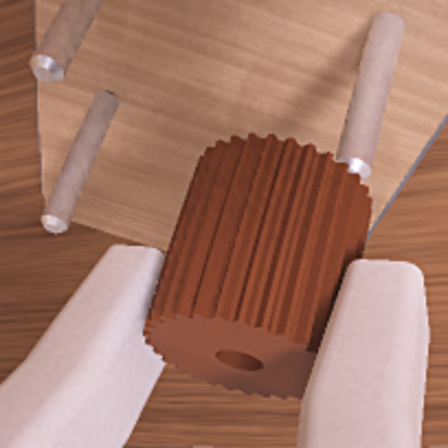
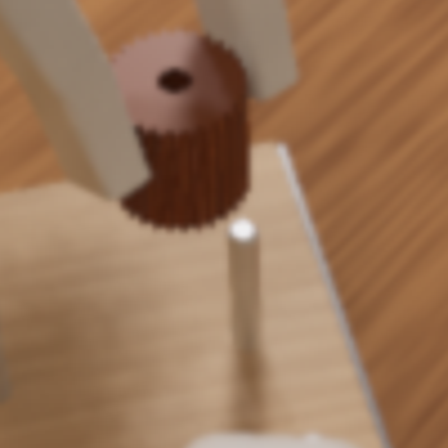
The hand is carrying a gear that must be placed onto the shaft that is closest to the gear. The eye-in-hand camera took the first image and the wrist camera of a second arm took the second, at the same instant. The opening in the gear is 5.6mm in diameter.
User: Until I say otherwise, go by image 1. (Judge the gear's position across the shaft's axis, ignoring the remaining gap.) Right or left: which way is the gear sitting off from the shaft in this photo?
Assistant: left
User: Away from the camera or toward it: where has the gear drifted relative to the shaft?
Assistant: Toward it
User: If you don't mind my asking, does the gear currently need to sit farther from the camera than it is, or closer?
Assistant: farther
